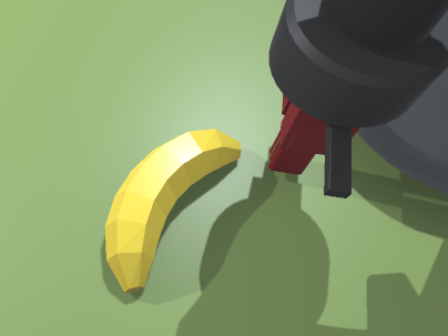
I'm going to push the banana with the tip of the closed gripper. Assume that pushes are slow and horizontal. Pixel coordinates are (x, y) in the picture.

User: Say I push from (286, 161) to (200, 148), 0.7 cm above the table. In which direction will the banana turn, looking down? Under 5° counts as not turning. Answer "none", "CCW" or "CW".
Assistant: CCW

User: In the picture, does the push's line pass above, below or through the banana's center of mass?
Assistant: Above it

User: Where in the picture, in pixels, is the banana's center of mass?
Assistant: (162, 191)

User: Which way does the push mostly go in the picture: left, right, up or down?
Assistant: left
